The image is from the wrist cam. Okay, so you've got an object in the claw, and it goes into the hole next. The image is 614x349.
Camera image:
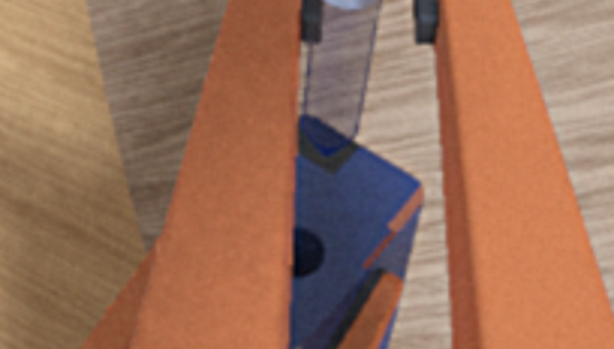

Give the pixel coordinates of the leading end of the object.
(326, 150)
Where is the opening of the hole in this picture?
(295, 252)
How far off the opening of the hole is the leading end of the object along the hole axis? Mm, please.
10.2 mm
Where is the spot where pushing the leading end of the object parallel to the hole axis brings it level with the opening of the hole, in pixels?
(324, 186)
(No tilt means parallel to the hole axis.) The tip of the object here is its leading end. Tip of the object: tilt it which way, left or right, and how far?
2° to the right
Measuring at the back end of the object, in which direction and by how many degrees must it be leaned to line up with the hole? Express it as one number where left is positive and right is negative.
+2°
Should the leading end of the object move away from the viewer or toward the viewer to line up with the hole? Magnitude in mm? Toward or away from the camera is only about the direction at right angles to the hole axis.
12.0 mm toward
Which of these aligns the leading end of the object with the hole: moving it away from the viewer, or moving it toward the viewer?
toward
